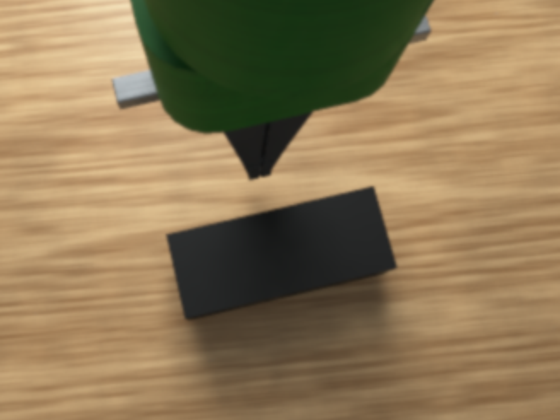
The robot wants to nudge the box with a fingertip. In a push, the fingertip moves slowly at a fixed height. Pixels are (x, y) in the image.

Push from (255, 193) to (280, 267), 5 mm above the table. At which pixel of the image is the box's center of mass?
(278, 255)

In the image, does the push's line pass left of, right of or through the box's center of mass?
Through it

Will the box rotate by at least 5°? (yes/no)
no
